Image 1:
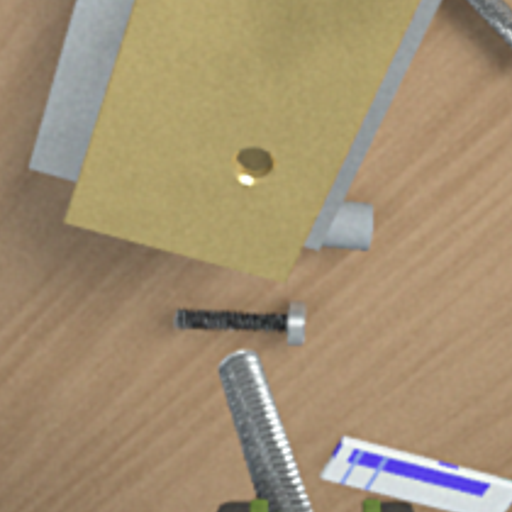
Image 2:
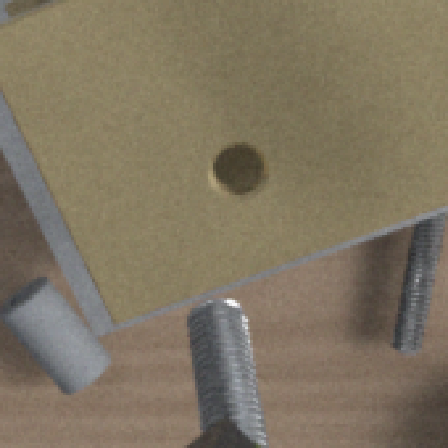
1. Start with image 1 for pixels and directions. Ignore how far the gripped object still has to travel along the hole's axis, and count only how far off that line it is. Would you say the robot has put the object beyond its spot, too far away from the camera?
Yes
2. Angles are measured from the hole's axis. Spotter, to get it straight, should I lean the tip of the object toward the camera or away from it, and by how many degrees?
Away from the camera, 6.1°
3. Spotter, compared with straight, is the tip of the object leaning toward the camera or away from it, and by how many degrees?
Toward the camera, 6.1°
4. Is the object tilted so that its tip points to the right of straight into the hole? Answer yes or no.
no
